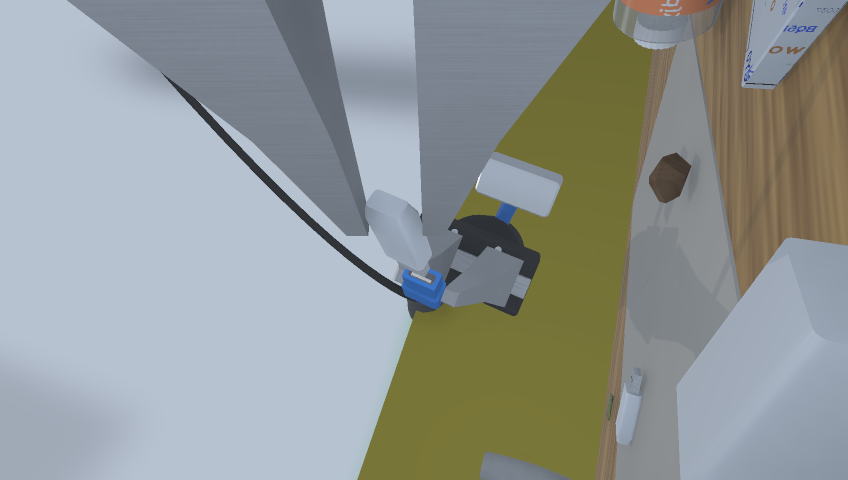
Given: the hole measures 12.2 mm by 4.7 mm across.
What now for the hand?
Tilt the gripped piece's tail end 5° to the right and 3° nearer to the camera, pivoting on its tip. Twist it 4° anticlockwise, as seen from its tail end. Shift the gripped piece 2.4 mm to the right and 4.8 mm further from the camera. Then guide it straight in.
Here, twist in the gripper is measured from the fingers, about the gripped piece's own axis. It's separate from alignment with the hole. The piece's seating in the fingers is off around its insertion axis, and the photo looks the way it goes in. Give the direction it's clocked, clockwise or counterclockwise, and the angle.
clockwise, 30°
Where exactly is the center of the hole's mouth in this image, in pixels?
x=422, y=275
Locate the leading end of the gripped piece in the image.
x=414, y=266
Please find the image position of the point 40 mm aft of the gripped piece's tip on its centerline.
x=391, y=214
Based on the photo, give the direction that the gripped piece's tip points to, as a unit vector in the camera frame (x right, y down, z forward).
[0.16, 0.45, 0.88]
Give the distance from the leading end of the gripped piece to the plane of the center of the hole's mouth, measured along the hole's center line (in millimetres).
23.7 mm
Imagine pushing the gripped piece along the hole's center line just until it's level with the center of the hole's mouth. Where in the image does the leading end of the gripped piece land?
x=418, y=286
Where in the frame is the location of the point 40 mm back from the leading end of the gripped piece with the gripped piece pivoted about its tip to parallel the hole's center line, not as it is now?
x=404, y=219
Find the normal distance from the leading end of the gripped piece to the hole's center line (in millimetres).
5.4 mm
